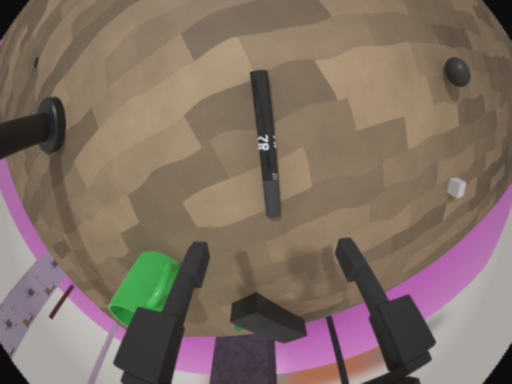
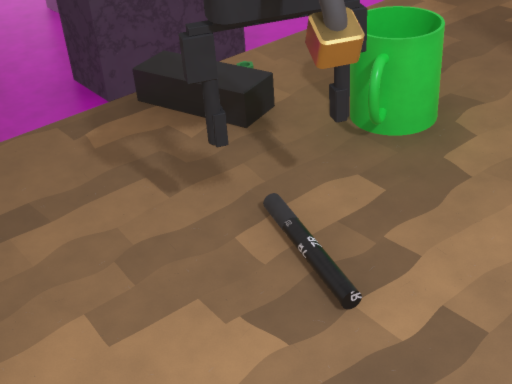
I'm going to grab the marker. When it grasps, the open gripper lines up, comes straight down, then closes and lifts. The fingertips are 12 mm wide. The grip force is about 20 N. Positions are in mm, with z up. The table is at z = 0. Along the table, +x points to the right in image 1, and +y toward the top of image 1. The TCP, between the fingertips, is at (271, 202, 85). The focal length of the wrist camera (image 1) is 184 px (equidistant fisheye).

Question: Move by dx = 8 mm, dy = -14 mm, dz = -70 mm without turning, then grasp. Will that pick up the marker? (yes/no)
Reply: no
